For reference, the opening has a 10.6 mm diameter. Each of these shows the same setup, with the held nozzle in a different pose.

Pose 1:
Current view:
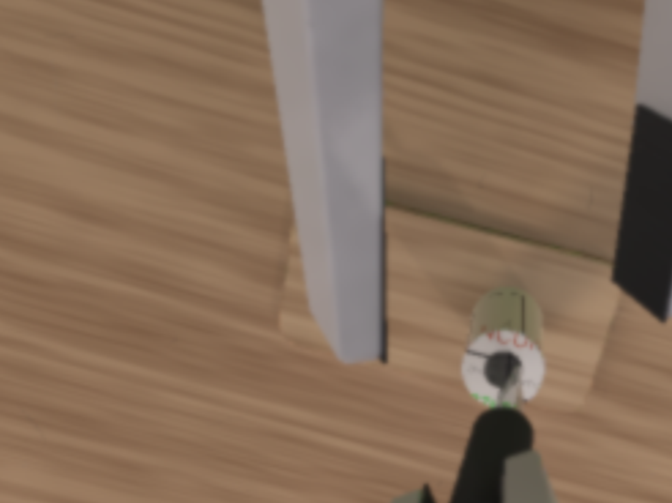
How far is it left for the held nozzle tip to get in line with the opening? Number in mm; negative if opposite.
4
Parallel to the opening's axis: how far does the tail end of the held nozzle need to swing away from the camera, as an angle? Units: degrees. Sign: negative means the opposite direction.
-1
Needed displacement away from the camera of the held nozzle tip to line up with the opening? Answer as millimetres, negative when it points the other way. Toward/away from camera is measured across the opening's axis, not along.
2
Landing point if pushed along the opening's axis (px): [518, 364]

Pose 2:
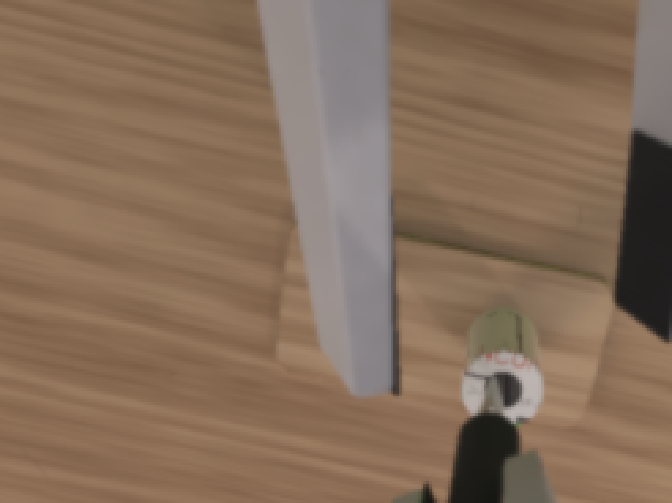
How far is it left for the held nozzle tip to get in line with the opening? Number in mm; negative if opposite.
-2
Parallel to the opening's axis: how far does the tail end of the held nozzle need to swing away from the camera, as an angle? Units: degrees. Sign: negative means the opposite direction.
0
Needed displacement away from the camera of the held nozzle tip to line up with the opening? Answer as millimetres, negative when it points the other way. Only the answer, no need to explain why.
4
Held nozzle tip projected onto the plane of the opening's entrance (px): [494, 376]

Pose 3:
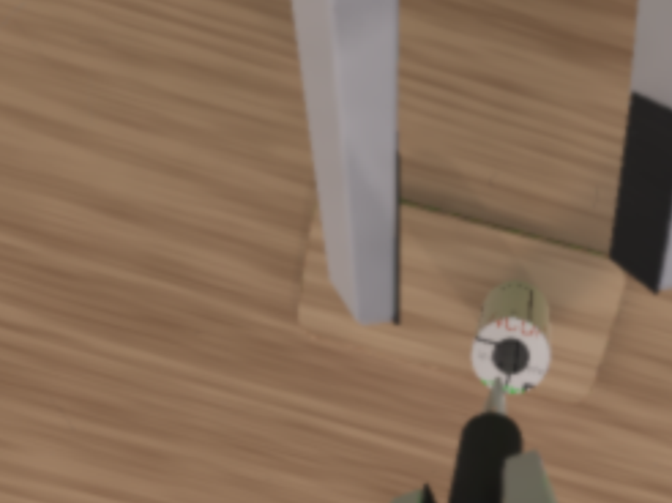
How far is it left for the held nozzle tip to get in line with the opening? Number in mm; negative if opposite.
-3
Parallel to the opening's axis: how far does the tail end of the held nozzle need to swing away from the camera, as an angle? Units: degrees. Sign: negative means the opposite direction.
0
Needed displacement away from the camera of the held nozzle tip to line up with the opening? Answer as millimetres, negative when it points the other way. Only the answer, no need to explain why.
-1
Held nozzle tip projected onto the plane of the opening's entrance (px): [500, 360]

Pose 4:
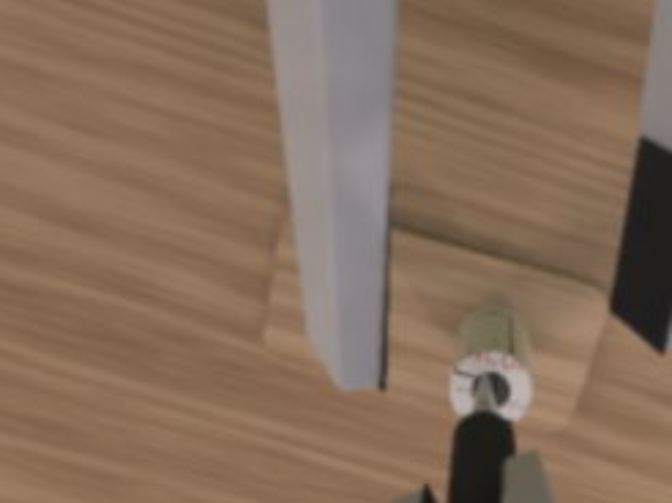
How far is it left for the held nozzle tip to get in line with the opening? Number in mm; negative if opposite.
-2
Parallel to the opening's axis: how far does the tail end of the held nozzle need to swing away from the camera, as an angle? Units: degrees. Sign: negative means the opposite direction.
0
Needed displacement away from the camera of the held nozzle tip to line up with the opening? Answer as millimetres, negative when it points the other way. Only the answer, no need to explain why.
4
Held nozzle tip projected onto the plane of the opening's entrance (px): [485, 376]

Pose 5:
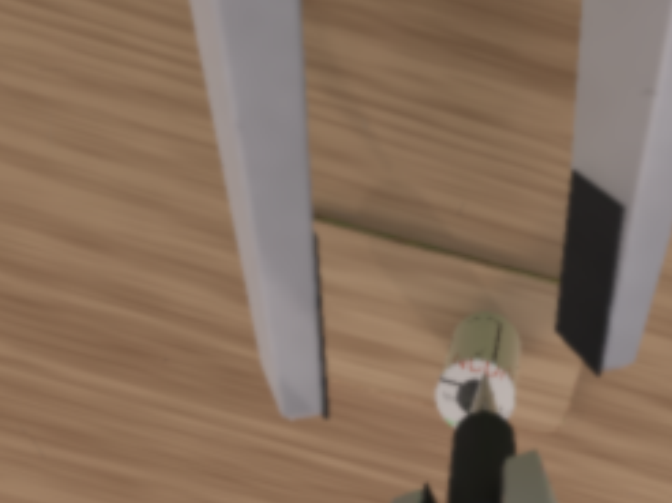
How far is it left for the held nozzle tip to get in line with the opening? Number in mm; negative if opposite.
2
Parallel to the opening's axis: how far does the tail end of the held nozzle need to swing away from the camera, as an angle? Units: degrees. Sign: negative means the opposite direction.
2
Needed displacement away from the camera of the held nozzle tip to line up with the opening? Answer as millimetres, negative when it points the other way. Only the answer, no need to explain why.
9
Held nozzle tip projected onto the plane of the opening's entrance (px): [486, 367]

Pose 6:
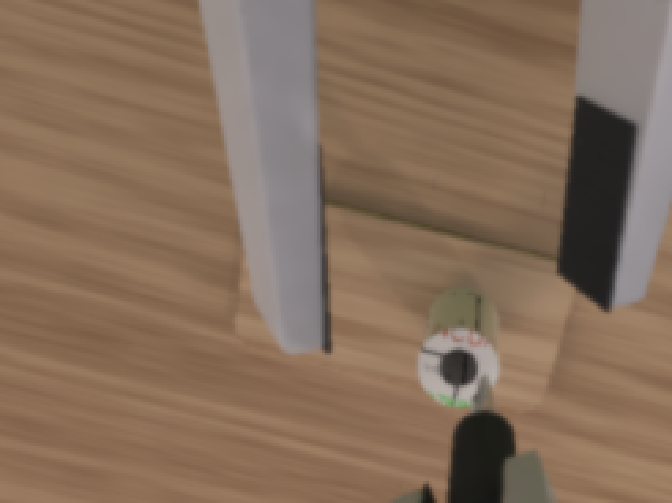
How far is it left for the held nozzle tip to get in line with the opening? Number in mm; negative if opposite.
7
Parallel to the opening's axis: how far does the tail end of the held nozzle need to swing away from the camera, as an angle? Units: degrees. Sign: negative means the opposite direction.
0
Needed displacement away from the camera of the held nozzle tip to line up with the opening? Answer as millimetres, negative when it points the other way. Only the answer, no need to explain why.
0
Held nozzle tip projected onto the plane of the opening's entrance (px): [485, 371]

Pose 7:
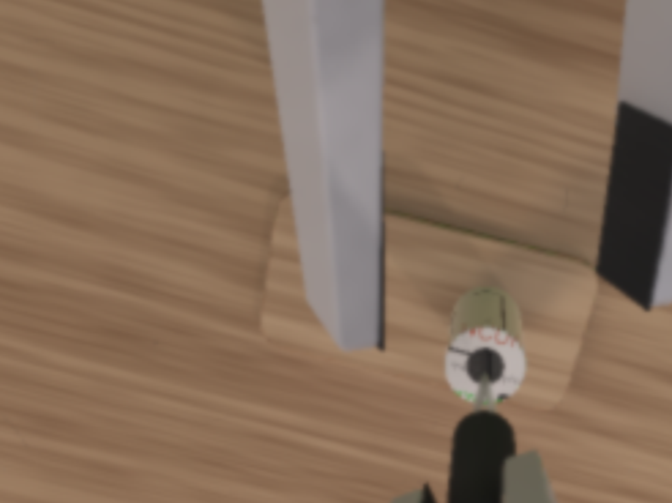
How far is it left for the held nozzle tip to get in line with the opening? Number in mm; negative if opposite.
0
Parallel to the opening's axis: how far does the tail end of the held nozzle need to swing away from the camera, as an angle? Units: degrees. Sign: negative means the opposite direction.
0
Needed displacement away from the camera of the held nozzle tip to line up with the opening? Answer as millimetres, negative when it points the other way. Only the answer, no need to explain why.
0
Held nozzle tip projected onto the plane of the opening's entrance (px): [485, 366]

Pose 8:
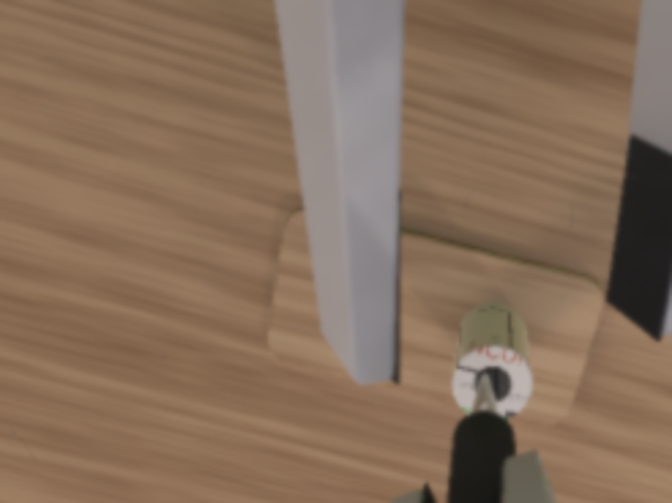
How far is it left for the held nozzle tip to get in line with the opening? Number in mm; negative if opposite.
-2
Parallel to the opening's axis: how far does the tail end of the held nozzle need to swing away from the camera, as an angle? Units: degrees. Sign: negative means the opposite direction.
0
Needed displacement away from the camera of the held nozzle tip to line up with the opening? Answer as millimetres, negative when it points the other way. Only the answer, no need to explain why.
5
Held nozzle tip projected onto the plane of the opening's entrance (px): [485, 367]
